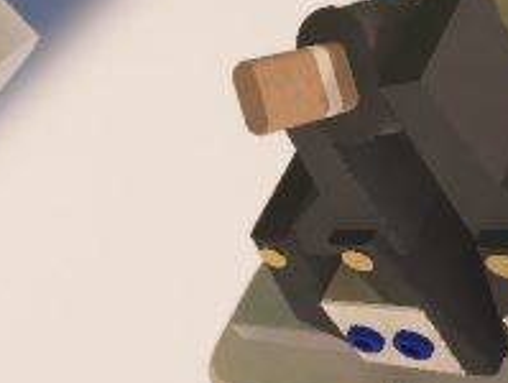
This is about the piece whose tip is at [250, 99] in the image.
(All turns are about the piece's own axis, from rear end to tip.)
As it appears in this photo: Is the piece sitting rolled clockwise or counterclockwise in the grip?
counterclockwise
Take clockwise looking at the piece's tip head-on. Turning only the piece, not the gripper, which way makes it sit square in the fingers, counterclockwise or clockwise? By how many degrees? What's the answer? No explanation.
9° clockwise
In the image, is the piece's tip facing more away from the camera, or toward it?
toward
